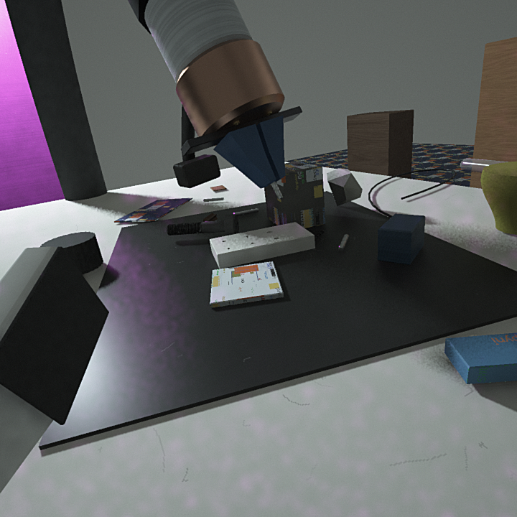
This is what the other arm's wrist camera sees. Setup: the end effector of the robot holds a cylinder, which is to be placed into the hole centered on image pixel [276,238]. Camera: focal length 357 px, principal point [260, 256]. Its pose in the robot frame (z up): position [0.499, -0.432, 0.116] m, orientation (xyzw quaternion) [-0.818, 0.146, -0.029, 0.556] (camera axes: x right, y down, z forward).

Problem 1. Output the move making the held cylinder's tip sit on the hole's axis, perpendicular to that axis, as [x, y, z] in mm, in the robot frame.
[-7.9, -1.7, 0.0]
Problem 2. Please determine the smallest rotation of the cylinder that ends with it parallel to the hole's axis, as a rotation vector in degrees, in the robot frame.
[20, 16, 0]
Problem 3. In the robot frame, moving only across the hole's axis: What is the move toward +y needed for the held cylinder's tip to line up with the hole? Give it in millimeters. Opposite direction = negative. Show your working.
Move to the right ≈ -7.0 mm, along [0.96, -0.29, 0.00]
Move away from the viewer ≈ -3.9 mm, along [0.29, 0.96, 0.00]
y: -7.0 × -0.29 + -3.9 × 0.96 = -1.7 mm
Final answer: -1.7
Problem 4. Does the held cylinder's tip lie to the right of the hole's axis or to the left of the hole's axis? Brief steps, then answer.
Bottom at [281, 198], hole at [276, 238]
Gap along the axis ≈ 32.8 mm
Pushed straight in, it lands at [284, 236]
Its miss has a component of 8.2 px to the right
Scale that way ≈ 1.16 px/mm
Offset = 8.2 / 1.16 = 7.1 mm
Final answer: Right
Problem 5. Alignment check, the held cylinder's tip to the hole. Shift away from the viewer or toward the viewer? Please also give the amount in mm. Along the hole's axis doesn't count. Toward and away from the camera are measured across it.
Unclear from this view: probably between 7.0 mm toward and 4.0 mm away. A closer look or another angle would help.
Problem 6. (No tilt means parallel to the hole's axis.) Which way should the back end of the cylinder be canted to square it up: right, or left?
It should be canted right.
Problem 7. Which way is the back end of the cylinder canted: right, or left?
It's canted left.
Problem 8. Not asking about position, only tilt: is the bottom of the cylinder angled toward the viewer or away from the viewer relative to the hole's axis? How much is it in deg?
Unclear from this view: somewhere between 45° toward and 3° toward. A closer look or another angle would help.
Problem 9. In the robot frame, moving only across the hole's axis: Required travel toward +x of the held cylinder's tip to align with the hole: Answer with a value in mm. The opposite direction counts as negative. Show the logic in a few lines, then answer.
Move to the right ≈ -7.0 mm, along [0.96, -0.29, 0.00]
Move away from the viewer ≈ -3.9 mm, along [0.29, 0.96, 0.00]
x: -7.0 × 0.96 + -3.9 × 0.29 = -7.9 mm
Final answer: -7.9
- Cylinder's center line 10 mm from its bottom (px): [275, 188]
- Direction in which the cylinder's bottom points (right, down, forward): [0.45, 0.89, 0.10]
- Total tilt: 25°
